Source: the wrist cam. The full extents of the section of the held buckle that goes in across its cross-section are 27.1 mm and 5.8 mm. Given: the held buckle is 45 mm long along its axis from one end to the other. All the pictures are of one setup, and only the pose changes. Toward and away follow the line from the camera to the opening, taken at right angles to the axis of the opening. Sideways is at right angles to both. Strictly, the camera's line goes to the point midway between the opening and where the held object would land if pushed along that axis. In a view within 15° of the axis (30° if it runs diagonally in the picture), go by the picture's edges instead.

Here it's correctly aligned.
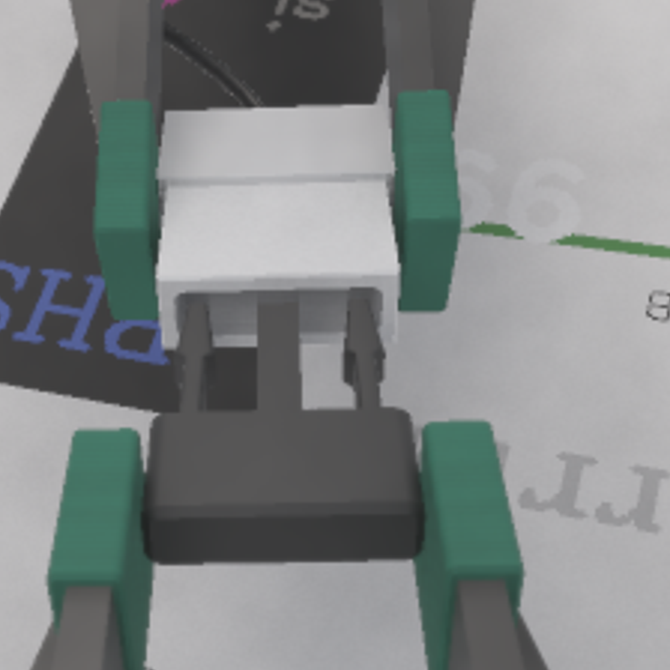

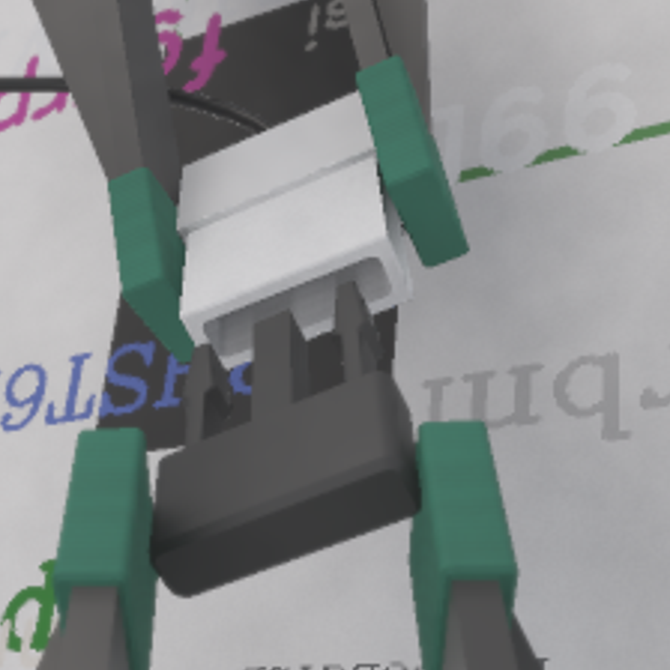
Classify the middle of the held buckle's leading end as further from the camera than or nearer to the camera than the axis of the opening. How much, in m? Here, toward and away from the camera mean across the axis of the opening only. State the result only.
0.0046 m nearer

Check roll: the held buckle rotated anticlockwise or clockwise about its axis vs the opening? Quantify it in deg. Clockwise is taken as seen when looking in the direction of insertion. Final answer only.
2° anticlockwise

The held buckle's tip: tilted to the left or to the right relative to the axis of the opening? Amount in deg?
0°

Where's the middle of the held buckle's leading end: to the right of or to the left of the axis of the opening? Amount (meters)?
0.0023 m left

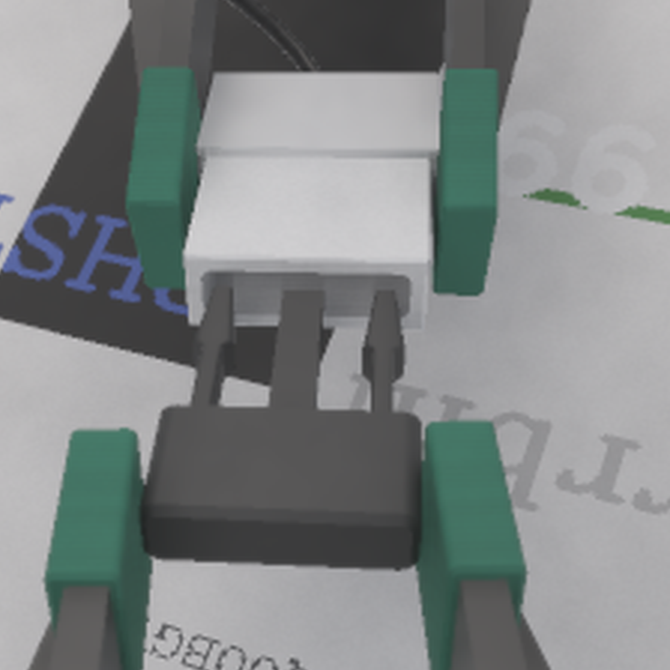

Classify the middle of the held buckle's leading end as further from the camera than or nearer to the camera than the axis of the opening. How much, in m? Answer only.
0.0000 m

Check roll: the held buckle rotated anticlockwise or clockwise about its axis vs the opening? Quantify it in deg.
0°

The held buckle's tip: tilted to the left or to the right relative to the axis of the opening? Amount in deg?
0°

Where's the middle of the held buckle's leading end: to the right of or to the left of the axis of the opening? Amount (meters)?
0.0000 m

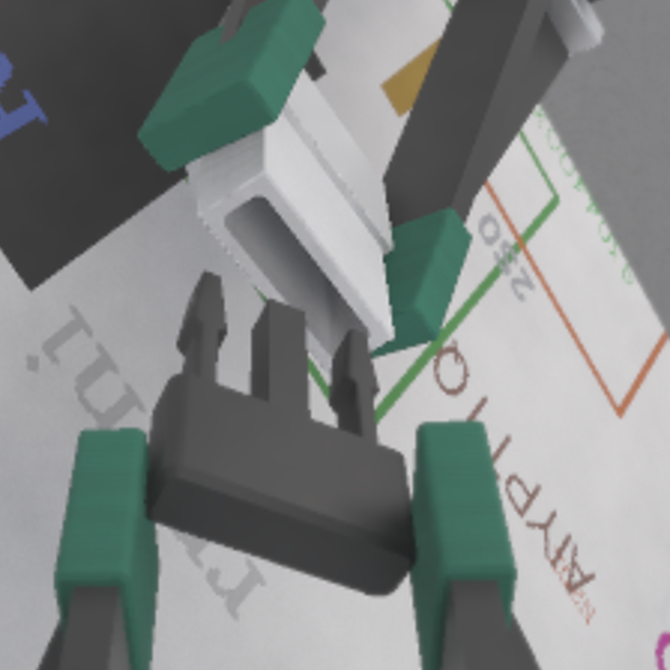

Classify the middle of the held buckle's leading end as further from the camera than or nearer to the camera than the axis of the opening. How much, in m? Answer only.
0.0003 m further

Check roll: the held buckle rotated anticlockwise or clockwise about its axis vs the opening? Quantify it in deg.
30° anticlockwise

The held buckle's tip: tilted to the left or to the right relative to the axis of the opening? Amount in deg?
0°

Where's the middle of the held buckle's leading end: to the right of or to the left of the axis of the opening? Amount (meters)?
0.0031 m left

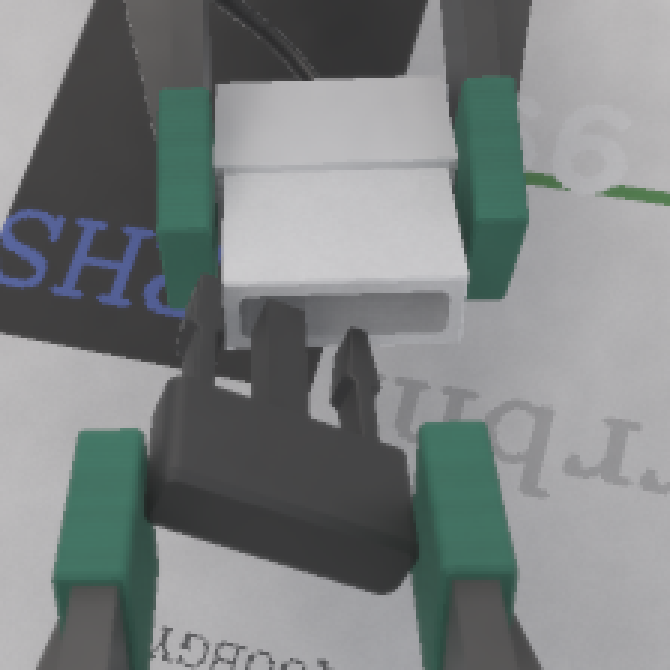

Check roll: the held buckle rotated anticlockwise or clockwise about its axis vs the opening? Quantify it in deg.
24° clockwise

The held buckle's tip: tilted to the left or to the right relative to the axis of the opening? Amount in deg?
0°

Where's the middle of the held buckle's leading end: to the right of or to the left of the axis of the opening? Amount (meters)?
0.0090 m left

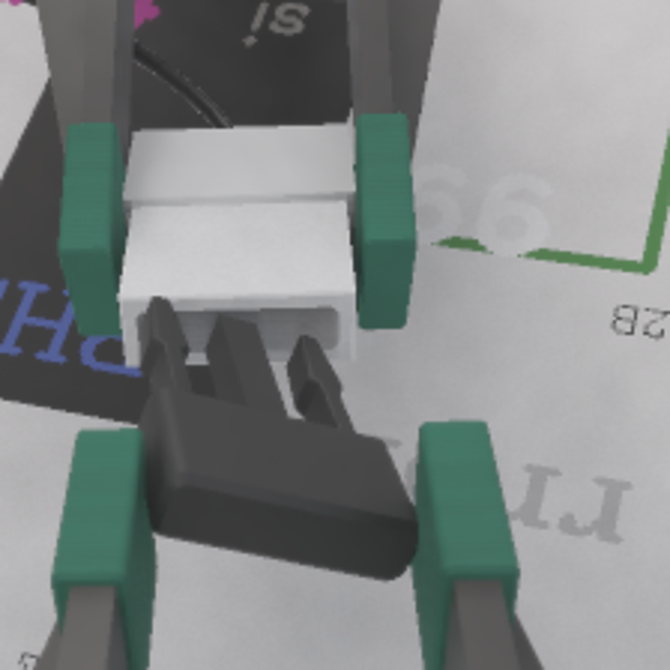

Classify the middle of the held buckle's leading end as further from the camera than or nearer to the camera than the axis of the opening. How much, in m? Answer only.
0.0020 m nearer

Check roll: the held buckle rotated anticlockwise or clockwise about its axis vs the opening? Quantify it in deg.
23° clockwise

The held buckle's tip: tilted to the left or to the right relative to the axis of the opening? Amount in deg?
10° left

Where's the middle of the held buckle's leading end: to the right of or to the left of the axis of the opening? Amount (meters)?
0.0012 m left

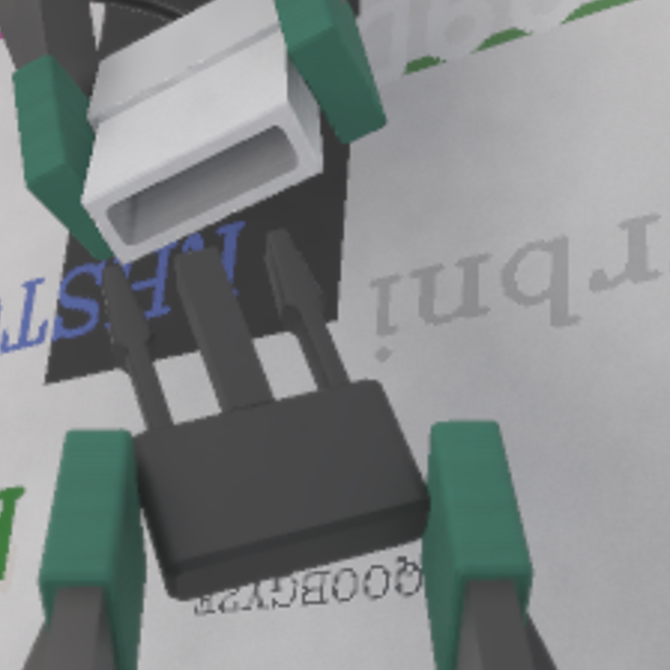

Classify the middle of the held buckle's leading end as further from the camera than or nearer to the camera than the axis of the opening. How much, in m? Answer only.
0.0000 m

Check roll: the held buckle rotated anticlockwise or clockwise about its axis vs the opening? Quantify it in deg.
25° clockwise

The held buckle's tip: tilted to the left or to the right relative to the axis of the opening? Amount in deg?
19° left

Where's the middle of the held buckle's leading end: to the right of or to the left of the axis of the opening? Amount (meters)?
0.0000 m

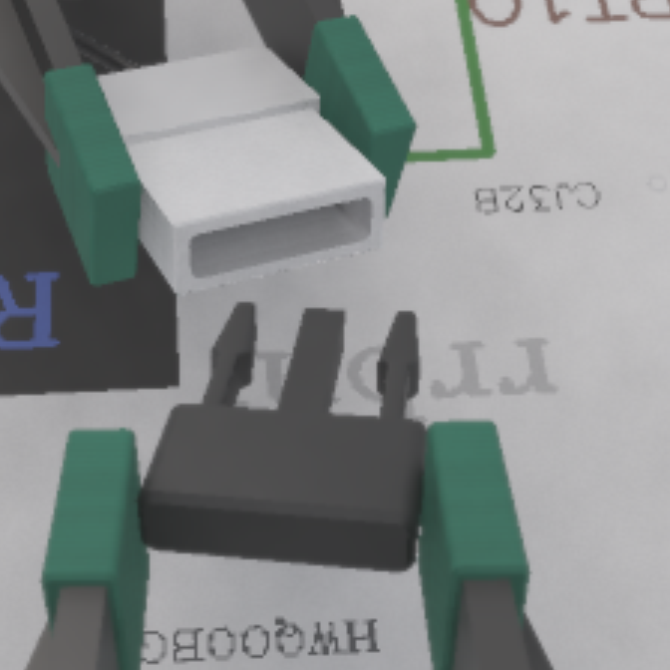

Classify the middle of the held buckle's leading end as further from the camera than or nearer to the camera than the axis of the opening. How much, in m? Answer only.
0.0024 m further

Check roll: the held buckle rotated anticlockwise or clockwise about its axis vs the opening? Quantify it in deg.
0°

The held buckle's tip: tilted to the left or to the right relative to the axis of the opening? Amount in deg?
25° right

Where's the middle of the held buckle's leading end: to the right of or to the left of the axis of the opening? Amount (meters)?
0.0032 m left
